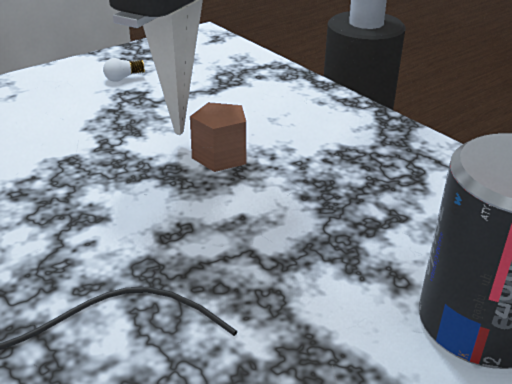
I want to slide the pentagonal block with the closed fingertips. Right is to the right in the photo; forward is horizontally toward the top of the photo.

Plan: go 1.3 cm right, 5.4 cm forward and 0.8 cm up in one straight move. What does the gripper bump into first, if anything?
Nothing
